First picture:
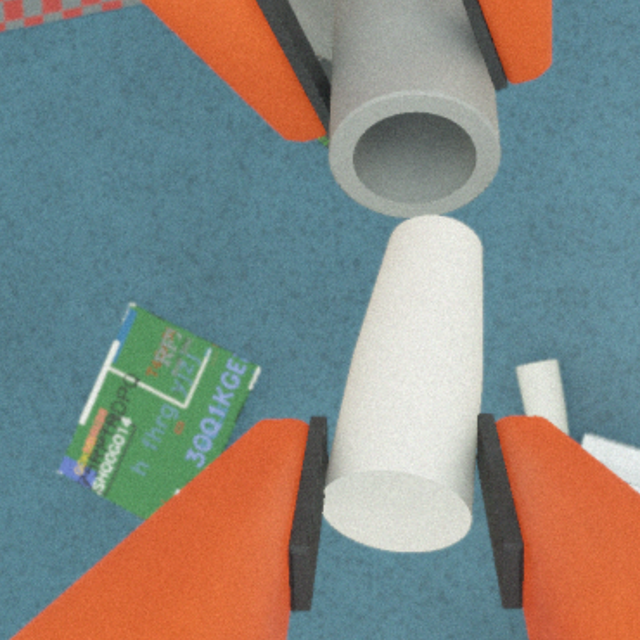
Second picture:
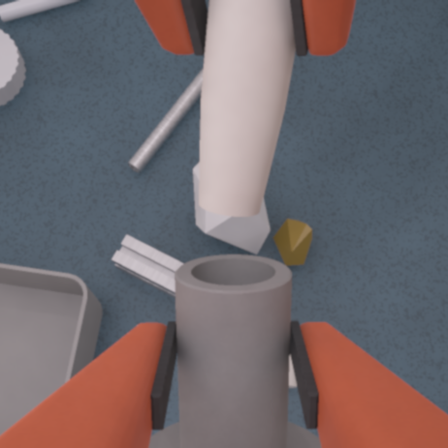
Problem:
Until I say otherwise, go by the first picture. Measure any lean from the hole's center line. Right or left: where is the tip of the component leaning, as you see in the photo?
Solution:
right
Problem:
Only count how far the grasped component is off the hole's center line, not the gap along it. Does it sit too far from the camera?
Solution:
Yes.
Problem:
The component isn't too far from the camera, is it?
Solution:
Yes, it is.
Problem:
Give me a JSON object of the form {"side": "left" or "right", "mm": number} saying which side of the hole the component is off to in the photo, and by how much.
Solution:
{"side": "right", "mm": 2.2}
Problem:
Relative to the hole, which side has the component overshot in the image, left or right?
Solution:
Right
